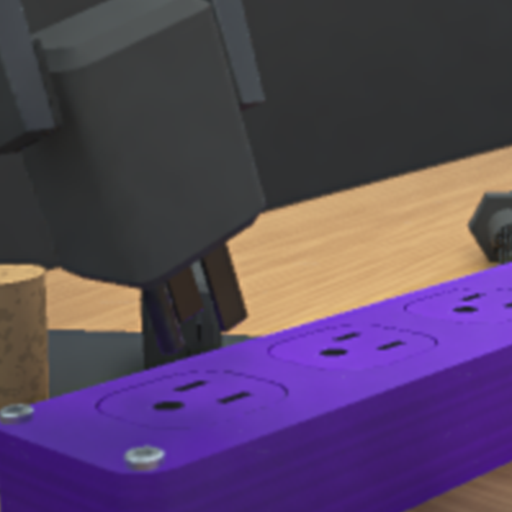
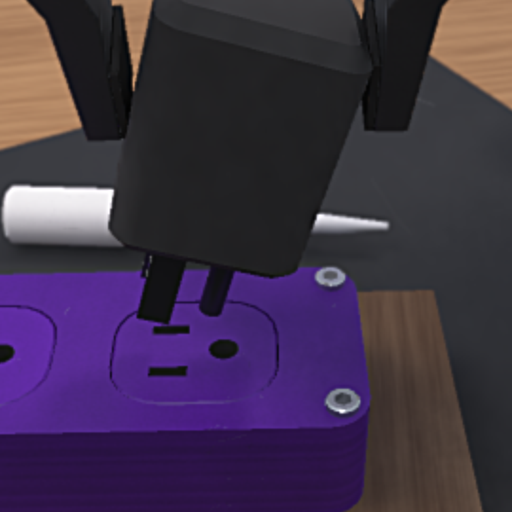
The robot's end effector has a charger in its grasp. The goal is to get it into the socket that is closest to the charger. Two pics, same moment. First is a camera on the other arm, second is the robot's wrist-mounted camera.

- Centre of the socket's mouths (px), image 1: (192, 398)
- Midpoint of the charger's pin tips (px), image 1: (194, 333)
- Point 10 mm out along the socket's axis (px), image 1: (188, 347)
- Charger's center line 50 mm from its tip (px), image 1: (117, 89)
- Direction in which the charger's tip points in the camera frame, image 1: [0.26, 0.90, 0.36]
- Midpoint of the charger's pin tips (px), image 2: (180, 304)
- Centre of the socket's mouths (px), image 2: (194, 349)
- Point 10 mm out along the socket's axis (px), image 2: (191, 311)
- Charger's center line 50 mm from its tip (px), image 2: (247, 71)
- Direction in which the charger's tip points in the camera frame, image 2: [-0.26, 0.72, 0.64]
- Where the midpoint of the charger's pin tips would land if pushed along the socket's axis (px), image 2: (184, 351)
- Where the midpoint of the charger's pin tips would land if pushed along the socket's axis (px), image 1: (198, 395)
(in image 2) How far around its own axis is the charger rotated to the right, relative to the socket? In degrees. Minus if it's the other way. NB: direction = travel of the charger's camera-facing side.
1
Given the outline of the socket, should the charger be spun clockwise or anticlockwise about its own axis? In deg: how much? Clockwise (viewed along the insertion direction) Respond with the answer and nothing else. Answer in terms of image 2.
Clockwise, 1 degree
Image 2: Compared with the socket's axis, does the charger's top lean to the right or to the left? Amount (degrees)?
Right, 17 degrees
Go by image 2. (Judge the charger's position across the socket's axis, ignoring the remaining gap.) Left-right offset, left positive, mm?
2.1 mm
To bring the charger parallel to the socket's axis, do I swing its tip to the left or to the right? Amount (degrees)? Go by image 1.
Left, 12 degrees
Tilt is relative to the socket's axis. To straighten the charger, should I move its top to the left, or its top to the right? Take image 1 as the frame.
Top to the right
